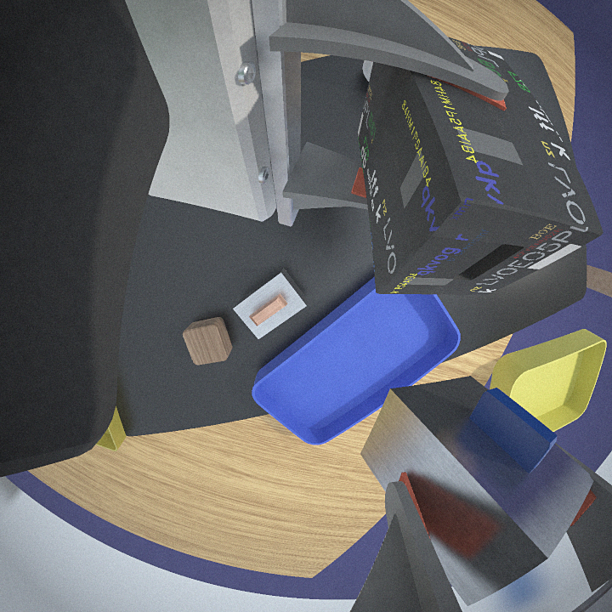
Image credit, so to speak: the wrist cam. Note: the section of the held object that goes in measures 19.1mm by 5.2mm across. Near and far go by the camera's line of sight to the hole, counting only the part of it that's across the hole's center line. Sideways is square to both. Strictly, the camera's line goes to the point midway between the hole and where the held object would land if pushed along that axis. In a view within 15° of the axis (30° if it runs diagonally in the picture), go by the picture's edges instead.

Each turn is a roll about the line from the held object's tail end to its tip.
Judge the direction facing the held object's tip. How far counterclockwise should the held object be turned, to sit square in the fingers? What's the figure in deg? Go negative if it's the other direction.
-20
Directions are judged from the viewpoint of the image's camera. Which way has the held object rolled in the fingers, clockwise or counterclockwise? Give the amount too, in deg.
Counterclockwise, 20°
